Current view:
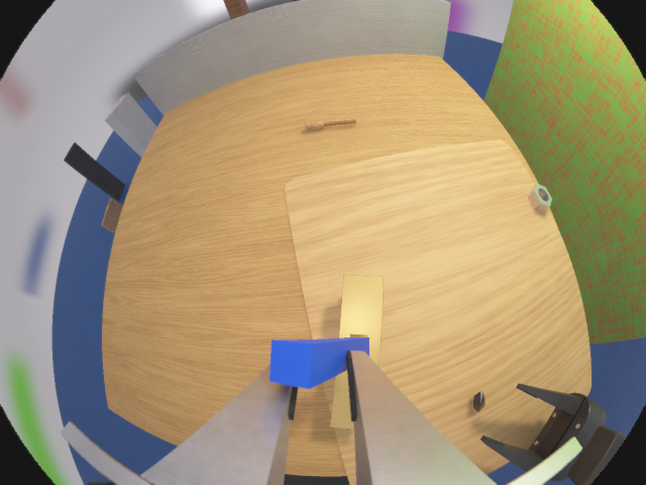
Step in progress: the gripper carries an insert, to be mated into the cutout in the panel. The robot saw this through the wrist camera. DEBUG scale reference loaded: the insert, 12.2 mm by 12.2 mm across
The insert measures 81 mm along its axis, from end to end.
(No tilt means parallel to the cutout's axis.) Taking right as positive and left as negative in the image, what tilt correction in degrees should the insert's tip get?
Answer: -14°
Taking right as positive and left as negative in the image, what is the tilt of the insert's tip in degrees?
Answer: 14°
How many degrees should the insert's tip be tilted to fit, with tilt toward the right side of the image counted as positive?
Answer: -14°
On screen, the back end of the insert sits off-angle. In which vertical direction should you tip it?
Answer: Down
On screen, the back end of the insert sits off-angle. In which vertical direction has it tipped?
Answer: Up
